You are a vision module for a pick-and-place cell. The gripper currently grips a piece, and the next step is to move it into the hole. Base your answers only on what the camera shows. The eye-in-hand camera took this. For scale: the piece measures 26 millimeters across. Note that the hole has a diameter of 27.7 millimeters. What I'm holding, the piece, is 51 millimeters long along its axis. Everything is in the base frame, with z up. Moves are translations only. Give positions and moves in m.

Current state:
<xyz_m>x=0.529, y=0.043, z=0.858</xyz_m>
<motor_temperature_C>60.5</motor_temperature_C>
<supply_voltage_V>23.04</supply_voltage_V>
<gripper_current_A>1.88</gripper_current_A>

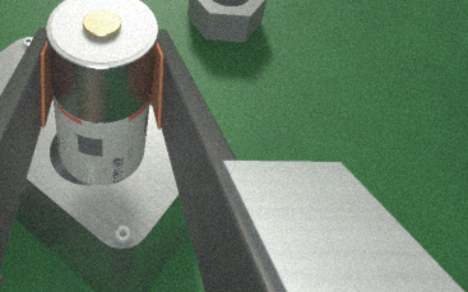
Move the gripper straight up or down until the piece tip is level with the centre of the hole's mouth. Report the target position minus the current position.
x=0.000, y=0.000, z=-0.021

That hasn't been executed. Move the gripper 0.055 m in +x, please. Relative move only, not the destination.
x=0.055, y=0.000, z=0.000
